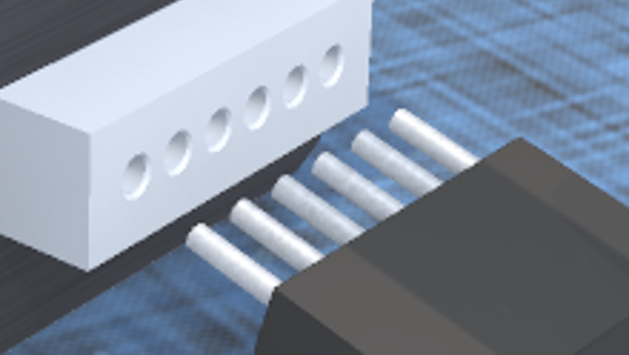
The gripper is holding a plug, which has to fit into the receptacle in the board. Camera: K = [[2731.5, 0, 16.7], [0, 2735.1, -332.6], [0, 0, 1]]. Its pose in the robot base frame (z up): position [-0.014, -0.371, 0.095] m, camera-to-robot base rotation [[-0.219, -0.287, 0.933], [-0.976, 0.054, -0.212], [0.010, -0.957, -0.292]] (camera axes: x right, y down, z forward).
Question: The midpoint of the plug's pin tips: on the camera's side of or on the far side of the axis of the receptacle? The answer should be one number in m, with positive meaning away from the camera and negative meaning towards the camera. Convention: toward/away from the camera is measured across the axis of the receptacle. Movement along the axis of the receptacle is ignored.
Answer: -0.001
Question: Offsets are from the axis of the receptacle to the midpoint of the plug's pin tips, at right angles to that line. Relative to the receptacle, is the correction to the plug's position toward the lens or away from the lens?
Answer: Away from the lens
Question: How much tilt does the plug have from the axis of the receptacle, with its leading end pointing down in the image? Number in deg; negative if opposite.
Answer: -14
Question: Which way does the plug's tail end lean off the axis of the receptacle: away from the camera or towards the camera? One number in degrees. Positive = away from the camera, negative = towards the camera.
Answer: +7
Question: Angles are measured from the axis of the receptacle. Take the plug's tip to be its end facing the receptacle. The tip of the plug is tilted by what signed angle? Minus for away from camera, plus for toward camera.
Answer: +7°
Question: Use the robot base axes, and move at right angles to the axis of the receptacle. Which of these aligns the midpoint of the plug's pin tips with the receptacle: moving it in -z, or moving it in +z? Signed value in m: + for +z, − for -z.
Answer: +0.001
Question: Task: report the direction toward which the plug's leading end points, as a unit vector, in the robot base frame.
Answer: [0.79, 0.56, 0.26]
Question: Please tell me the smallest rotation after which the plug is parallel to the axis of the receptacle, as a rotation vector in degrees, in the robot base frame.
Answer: [-9, 12, 1]
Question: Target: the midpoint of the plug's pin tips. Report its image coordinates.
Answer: (300, 174)
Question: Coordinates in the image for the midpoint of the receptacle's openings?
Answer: (238, 118)
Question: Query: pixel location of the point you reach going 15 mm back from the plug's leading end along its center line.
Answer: (461, 288)
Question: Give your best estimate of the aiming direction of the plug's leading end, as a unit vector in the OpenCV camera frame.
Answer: [-0.72, -0.45, 0.54]
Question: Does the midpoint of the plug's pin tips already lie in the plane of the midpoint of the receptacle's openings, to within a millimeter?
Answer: no
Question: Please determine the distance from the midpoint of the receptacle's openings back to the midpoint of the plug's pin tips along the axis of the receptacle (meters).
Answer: 0.008
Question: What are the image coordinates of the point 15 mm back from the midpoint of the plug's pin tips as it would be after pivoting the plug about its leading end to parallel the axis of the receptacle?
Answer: (473, 240)
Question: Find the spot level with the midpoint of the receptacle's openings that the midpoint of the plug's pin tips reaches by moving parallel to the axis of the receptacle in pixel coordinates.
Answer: (219, 143)
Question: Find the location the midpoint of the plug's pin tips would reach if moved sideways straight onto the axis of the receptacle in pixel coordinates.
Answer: (319, 148)
